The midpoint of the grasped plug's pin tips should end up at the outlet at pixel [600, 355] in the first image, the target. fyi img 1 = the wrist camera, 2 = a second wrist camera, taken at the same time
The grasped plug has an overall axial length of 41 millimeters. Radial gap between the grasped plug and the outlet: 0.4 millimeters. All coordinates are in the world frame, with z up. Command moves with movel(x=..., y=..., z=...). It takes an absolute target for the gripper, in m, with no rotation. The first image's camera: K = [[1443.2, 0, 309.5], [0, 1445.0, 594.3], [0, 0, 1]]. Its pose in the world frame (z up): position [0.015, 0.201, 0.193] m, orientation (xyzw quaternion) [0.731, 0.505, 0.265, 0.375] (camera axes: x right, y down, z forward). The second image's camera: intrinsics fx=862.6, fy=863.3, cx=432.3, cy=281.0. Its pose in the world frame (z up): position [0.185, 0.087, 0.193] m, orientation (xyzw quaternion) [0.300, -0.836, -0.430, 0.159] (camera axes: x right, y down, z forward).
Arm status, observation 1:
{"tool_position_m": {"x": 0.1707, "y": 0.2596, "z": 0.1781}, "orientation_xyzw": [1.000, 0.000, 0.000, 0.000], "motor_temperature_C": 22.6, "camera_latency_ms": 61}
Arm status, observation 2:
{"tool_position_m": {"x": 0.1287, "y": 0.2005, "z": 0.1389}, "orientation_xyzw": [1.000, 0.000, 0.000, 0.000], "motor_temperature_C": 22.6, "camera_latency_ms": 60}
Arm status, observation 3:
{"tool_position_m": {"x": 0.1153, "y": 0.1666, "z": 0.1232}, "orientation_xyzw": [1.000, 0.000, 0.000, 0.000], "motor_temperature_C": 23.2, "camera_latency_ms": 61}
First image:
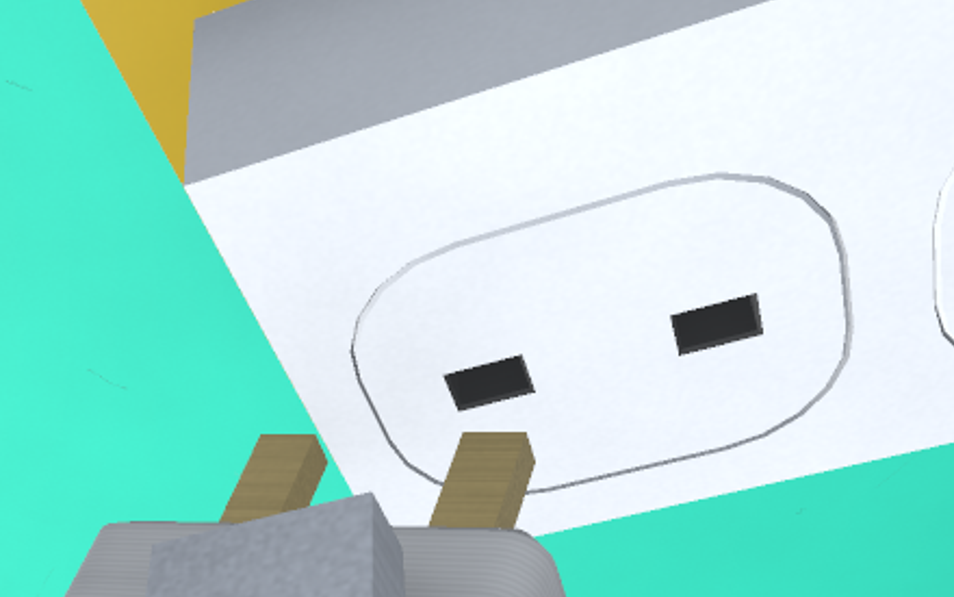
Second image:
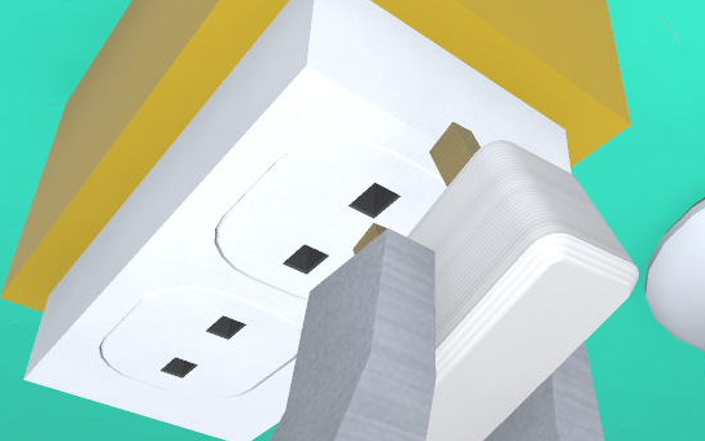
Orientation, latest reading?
[1.000, 0.000, 0.000, 0.000]
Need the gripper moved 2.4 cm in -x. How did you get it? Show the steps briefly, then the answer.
Now at {"x": 0.1153, "y": 0.1666, "z": 0.1232}
Move by {"x": -0.0240, "y": 0.0000, "z": 0.0000}
x: 0.1153 - 0.0240 = 0.0913
y: 0.1666 + 0.0000 = 0.1666
z: 0.1232 + 0.0000 = 0.1232
So: movel(x=0.0913, y=0.1666, z=0.1232)
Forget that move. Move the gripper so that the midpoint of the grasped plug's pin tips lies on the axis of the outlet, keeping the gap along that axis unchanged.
movel(x=0.1151, y=0.1876, z=0.1232)
